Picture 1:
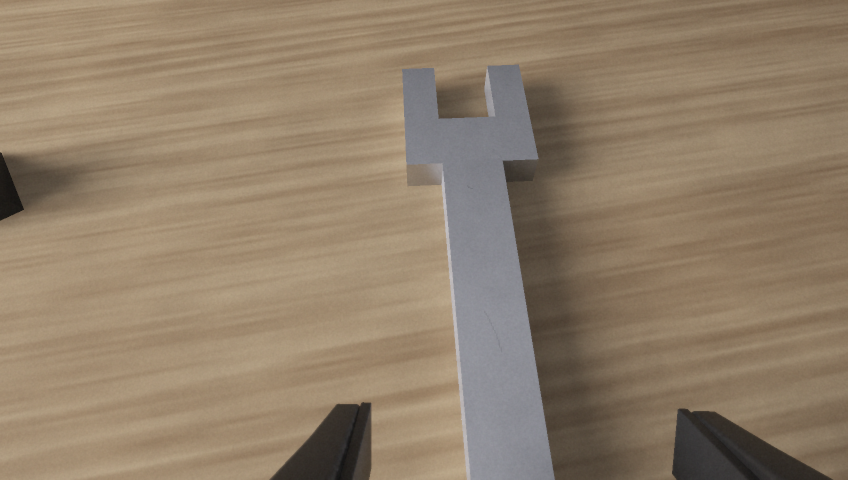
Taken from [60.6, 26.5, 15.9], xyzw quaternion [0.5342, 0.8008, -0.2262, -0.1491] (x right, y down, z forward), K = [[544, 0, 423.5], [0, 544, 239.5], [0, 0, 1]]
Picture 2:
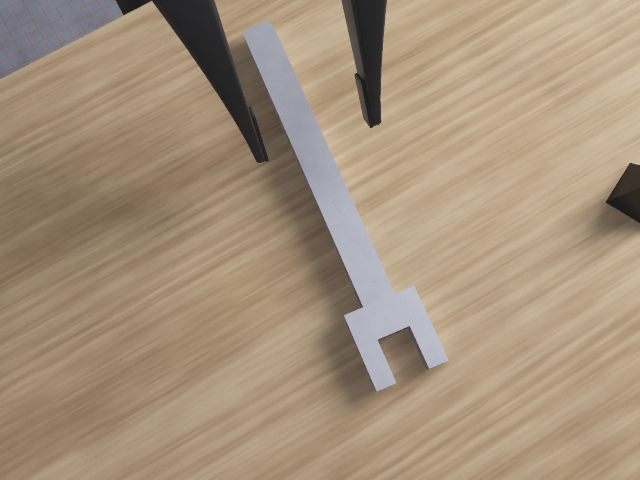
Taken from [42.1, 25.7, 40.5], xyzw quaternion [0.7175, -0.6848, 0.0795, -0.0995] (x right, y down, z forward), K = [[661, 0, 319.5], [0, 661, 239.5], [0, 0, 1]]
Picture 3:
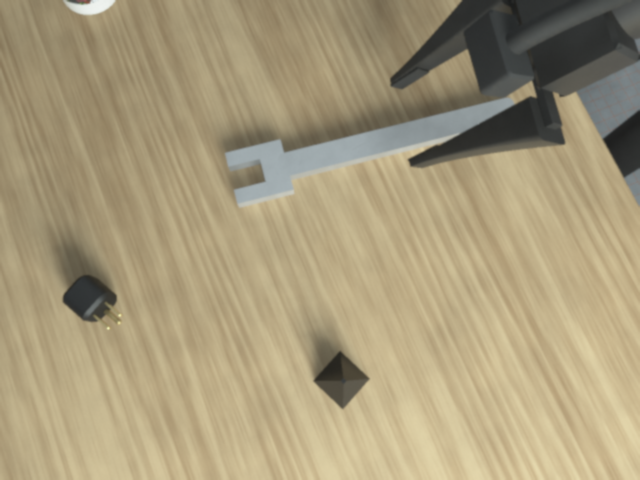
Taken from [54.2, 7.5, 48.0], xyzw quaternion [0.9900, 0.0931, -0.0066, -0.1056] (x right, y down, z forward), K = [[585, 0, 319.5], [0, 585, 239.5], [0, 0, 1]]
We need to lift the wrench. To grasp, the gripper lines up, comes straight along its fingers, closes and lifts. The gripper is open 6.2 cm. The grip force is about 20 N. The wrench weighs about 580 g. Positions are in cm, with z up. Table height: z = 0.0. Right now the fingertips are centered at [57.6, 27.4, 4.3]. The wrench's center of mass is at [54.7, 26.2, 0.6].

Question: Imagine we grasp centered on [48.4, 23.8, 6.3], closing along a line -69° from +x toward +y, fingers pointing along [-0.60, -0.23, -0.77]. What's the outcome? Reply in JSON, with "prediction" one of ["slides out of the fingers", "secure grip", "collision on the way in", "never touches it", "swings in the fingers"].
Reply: {"prediction": "never touches it"}
